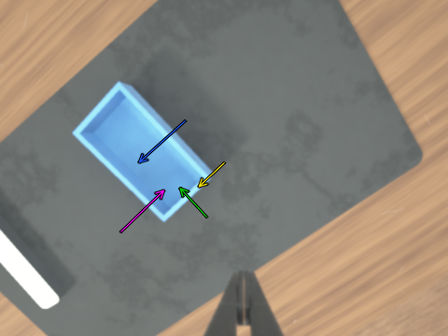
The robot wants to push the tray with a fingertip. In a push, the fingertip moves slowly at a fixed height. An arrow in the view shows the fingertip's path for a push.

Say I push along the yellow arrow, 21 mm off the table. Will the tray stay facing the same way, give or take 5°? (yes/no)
no
